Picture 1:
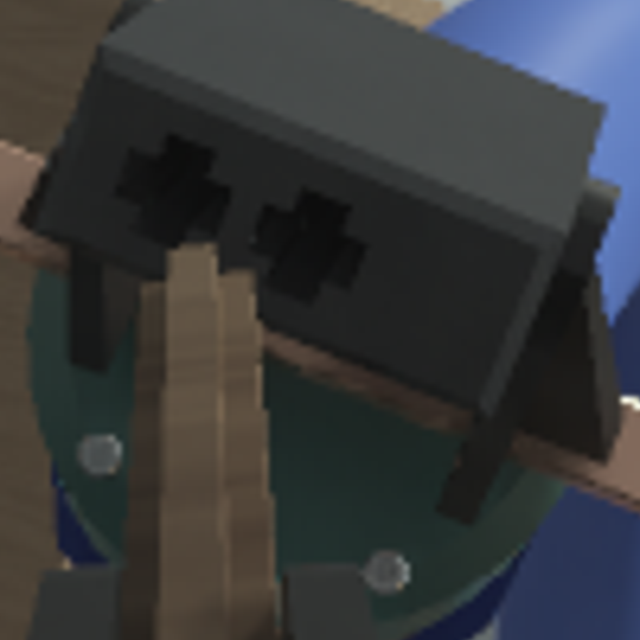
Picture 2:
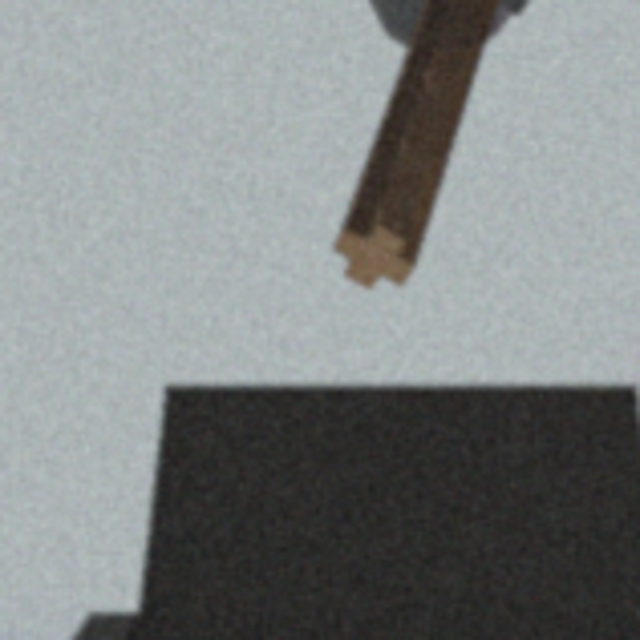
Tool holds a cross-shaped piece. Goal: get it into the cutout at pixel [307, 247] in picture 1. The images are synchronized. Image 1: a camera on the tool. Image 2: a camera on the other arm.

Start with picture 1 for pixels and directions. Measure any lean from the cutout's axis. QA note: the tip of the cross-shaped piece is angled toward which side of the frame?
Left
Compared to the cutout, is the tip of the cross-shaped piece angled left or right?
Left.
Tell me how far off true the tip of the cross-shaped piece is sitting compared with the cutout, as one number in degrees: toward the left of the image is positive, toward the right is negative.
11.6°
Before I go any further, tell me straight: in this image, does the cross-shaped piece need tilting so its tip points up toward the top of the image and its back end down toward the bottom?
No
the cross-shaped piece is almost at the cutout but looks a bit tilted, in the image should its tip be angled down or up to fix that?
its tip should be angled down.
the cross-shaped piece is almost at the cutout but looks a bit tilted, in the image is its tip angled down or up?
its tip is angled up.
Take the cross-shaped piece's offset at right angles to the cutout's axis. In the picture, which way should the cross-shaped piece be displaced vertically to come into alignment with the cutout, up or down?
Down
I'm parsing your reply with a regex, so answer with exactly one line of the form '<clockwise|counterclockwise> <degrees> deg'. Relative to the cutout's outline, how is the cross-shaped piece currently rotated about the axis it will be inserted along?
counterclockwise 27.2 deg
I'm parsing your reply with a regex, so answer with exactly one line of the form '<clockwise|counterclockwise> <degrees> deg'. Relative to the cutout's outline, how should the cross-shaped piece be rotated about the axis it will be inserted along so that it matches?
clockwise 27.2 deg
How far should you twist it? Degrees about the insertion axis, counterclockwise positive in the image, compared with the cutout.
-27.2
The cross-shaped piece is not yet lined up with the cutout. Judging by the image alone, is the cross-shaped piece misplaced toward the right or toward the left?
Toward the left
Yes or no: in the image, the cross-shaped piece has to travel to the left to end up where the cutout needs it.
No
